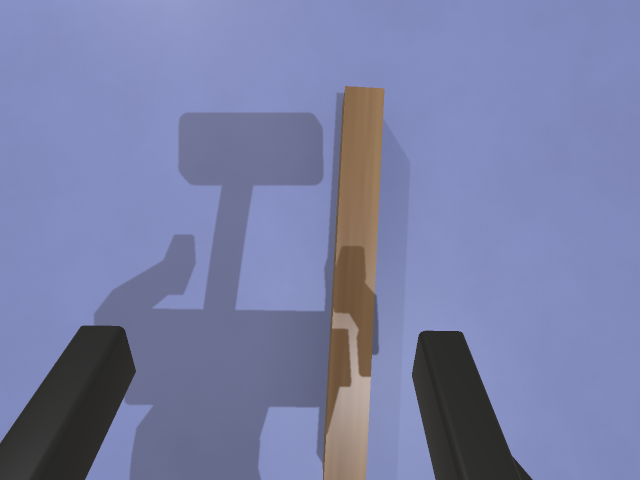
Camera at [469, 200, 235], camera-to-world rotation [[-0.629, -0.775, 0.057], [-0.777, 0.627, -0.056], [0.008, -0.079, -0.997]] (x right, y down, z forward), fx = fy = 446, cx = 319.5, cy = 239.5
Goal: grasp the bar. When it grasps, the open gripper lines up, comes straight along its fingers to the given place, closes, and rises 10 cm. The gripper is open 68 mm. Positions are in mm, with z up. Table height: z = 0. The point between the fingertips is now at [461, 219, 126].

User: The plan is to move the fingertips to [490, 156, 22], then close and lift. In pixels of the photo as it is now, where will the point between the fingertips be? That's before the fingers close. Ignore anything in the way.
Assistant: [359, 184]

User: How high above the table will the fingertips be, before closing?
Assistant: 22 mm

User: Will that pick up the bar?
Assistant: Yes.

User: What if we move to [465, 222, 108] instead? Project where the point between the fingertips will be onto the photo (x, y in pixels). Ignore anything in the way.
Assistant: [264, 338]

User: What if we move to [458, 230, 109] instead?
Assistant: [256, 375]

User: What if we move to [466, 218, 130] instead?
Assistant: [265, 336]

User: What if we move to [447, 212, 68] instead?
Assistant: [326, 343]

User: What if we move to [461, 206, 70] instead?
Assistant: [316, 302]

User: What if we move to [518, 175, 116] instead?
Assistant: [271, 80]

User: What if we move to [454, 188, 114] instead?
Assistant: [384, 293]
